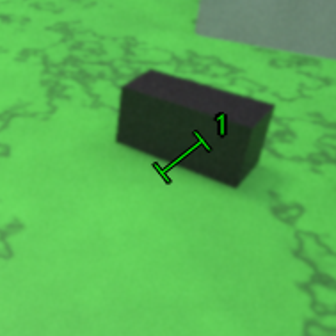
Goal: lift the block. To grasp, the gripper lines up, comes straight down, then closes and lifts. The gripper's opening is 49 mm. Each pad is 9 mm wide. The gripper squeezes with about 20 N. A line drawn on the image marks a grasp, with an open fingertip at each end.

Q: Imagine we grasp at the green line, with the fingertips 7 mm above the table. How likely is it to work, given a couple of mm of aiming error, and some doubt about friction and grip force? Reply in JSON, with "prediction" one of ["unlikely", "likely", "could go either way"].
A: {"prediction": "unlikely"}
